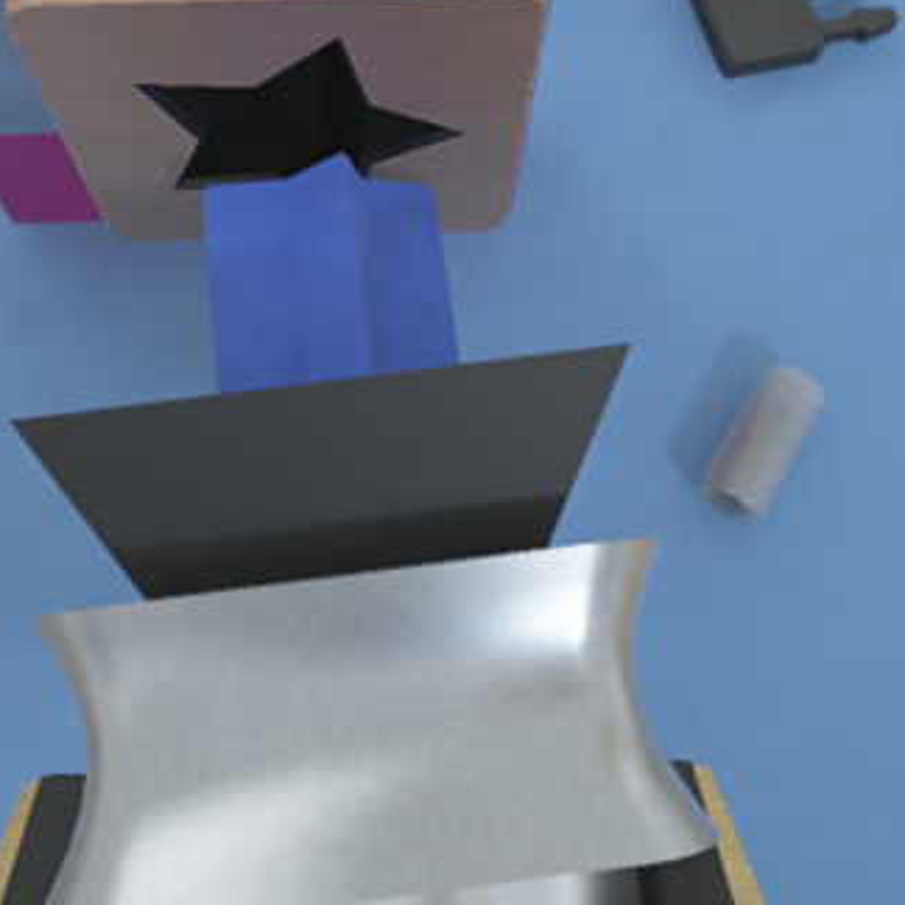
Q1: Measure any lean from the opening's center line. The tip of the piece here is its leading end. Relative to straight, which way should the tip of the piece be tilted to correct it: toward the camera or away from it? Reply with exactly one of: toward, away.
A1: away
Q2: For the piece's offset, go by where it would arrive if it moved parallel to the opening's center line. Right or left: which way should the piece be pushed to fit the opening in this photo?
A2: It should be pushed to the left.
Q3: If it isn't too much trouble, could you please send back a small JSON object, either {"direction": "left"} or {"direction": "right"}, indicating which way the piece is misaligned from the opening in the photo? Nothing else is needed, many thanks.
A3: {"direction": "right"}
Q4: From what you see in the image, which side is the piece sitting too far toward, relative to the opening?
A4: The right
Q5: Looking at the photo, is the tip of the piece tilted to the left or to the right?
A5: To the left.
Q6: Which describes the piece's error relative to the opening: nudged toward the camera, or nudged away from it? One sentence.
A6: It's nudged away from the camera.
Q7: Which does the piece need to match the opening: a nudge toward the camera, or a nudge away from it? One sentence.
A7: It needs a nudge toward the camera.
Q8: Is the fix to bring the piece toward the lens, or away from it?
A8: Toward the lens, 5.7 mm.
